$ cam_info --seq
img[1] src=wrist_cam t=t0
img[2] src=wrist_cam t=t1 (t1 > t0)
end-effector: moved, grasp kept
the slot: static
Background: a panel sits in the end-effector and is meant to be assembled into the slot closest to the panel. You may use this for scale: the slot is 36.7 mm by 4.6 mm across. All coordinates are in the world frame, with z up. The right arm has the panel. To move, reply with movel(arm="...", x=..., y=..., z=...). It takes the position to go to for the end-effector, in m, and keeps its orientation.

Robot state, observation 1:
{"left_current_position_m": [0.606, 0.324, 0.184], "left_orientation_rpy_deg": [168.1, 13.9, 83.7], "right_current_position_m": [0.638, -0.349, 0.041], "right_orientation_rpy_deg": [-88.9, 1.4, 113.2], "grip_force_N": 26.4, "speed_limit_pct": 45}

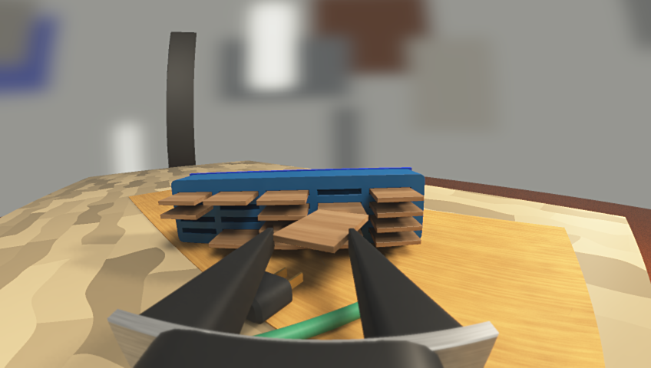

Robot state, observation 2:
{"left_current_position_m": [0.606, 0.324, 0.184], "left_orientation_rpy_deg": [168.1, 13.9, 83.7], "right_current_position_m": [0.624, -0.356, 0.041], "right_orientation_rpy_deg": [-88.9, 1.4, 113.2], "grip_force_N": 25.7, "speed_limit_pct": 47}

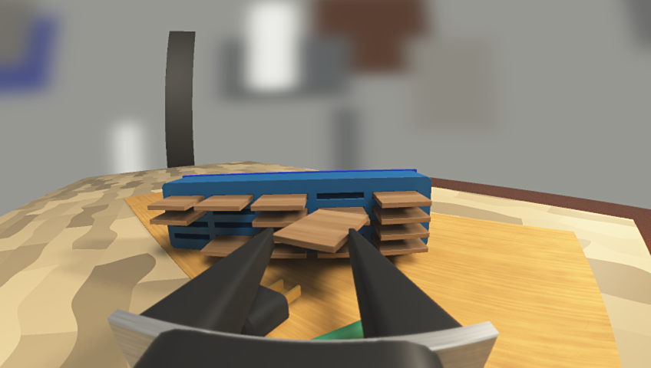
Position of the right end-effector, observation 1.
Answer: [0.638, -0.349, 0.041]
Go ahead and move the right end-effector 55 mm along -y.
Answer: movel(arm="right", x=0.624, y=-0.411, z=0.041)
